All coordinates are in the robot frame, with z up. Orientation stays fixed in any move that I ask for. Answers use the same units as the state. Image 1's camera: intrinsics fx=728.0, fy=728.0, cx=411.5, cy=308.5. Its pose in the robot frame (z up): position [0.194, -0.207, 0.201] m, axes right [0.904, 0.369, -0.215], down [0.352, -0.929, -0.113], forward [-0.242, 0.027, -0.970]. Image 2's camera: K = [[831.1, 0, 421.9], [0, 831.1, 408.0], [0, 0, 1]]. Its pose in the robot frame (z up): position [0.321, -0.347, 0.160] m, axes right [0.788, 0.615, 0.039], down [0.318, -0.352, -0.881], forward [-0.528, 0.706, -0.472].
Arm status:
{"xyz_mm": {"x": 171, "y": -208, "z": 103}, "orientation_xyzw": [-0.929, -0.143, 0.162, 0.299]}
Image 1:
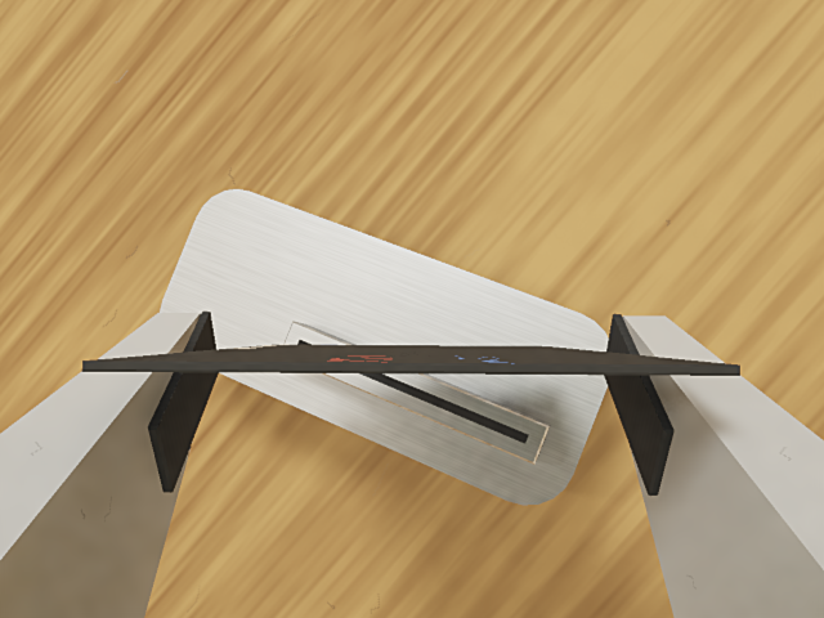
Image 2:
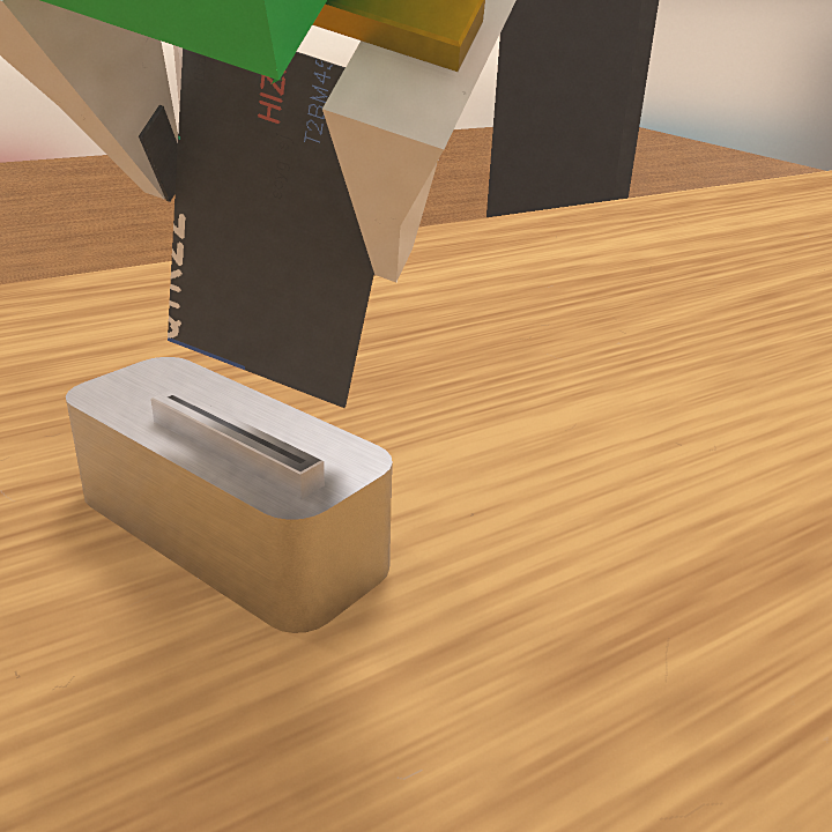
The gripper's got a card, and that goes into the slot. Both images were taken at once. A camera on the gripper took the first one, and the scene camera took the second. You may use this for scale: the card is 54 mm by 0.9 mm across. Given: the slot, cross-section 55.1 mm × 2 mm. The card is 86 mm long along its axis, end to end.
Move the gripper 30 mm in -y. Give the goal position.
{"x": 171, "y": -238, "z": 103}

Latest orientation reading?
[-0.929, -0.143, 0.162, 0.299]
